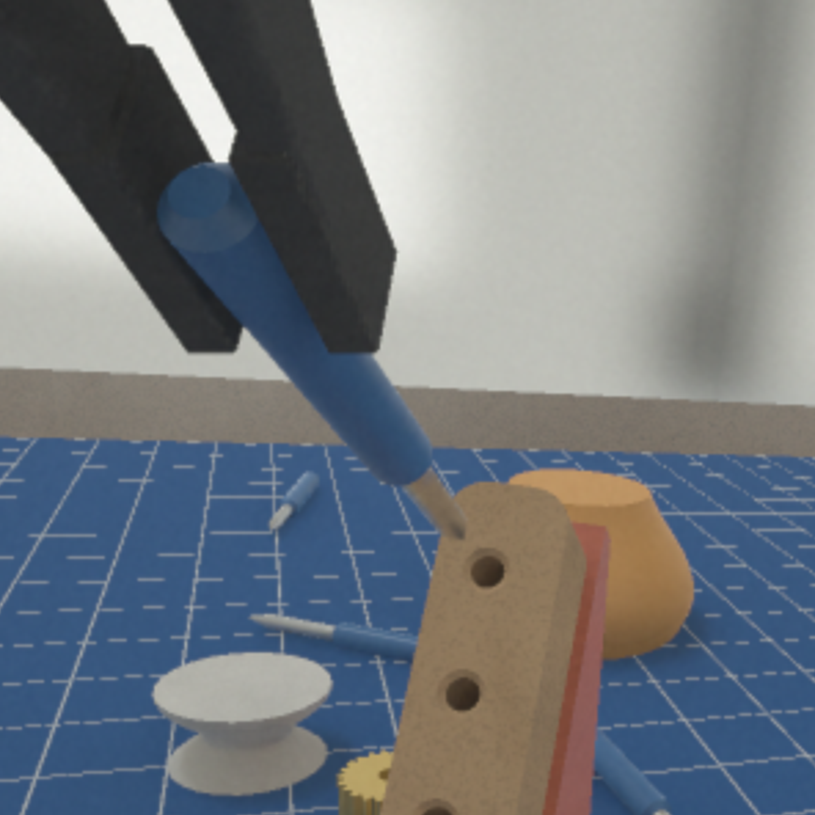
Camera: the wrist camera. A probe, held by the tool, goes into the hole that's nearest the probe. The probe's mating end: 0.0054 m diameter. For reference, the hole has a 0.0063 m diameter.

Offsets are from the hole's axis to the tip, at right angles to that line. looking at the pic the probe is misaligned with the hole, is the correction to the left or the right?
to the right
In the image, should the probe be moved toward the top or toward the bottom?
Bottom
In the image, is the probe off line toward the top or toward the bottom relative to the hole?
Toward the top
